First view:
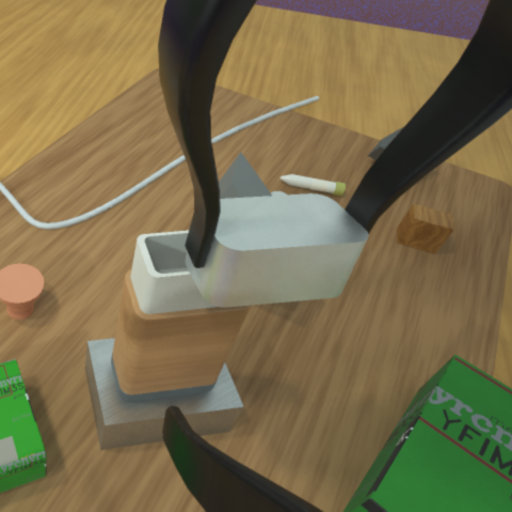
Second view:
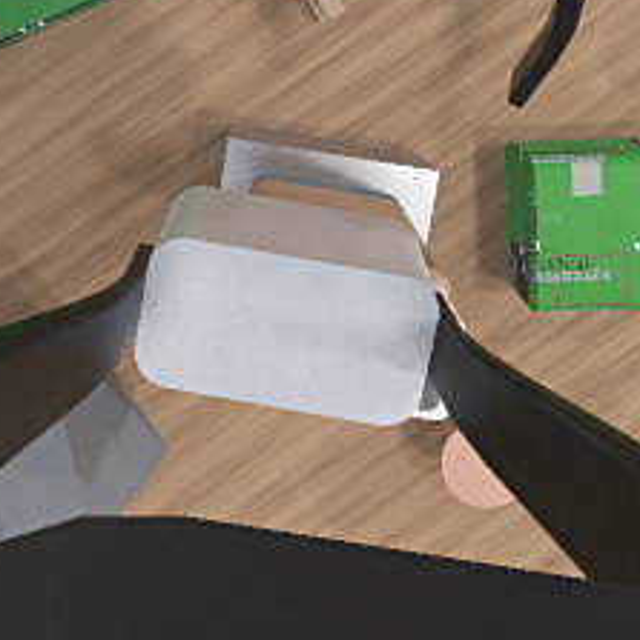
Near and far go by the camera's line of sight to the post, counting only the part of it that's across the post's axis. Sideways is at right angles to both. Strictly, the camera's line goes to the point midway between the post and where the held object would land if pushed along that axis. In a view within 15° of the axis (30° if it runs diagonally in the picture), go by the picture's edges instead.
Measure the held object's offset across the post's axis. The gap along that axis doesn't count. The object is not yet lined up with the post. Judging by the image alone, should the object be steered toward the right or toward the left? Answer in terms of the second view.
Toward the right
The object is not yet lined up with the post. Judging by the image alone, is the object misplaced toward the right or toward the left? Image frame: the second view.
Toward the left
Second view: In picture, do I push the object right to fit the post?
Yes
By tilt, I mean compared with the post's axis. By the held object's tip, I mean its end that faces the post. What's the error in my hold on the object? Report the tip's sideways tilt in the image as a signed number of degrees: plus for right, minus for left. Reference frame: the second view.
4°
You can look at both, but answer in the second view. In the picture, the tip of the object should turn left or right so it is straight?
left
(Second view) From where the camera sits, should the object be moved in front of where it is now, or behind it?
behind
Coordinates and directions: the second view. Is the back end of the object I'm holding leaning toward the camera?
No.
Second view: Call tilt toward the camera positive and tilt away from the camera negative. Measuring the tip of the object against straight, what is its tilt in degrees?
+7°
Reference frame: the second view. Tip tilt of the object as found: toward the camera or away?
As found, the tip is tilted 7° toward the camera.
